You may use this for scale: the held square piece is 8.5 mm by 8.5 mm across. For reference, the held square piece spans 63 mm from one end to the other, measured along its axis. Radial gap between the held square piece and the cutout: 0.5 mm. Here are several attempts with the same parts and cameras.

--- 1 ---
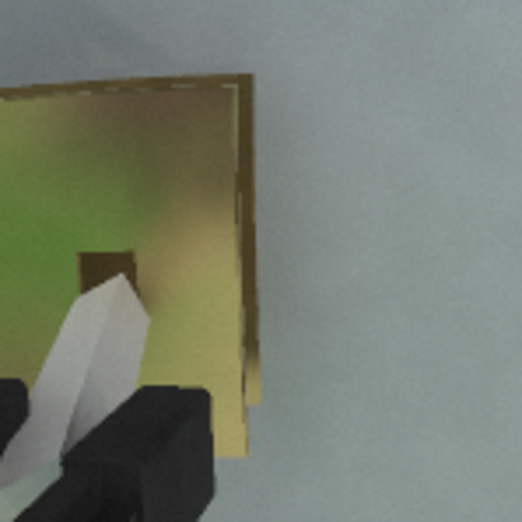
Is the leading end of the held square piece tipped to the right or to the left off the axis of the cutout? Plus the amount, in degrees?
9 degrees left

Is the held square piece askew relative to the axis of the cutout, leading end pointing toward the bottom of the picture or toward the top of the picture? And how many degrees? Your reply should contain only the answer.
2 degrees down

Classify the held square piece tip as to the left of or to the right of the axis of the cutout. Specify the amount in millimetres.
1 mm right
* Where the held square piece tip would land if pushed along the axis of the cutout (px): (117, 303)

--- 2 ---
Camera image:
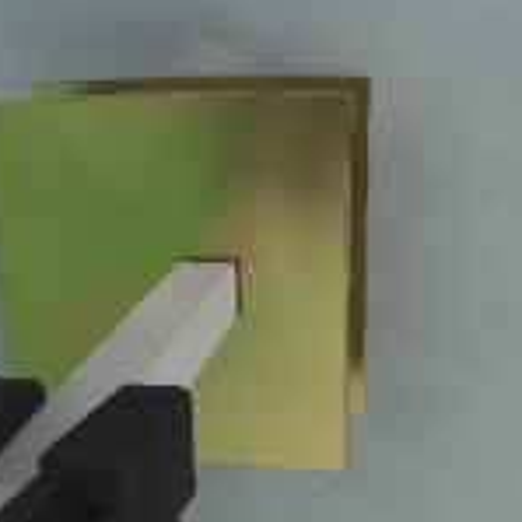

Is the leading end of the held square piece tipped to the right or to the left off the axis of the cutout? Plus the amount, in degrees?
0 degrees

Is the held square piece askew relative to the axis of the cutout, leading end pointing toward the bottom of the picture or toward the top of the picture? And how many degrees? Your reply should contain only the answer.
0 degrees

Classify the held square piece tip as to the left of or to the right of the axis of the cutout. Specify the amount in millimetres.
0 mm
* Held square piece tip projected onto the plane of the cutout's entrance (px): (210, 287)

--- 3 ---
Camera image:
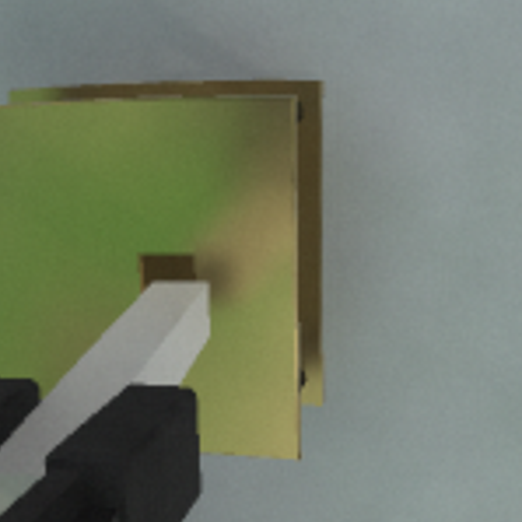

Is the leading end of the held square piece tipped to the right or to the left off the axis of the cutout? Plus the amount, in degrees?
5 degrees left

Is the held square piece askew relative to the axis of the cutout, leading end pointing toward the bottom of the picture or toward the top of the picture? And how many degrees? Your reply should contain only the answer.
3 degrees down

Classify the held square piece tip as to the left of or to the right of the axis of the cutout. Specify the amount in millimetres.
5 mm right
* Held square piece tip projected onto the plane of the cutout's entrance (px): (195, 293)

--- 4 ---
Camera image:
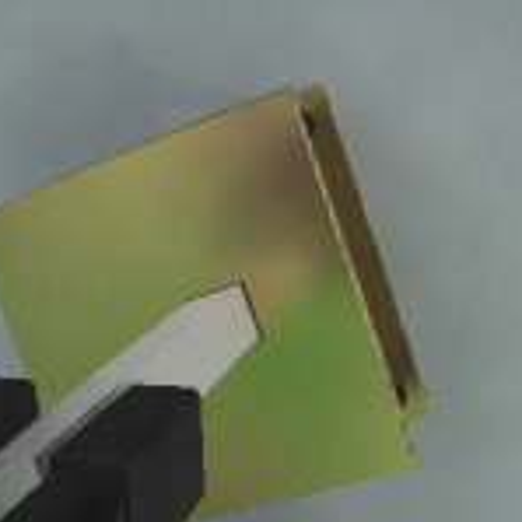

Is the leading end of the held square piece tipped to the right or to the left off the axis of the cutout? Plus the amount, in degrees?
0 degrees

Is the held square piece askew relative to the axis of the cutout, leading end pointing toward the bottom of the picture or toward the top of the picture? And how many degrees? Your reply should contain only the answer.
0 degrees

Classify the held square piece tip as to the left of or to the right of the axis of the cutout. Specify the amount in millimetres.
0 mm
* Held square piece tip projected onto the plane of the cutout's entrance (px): (224, 318)
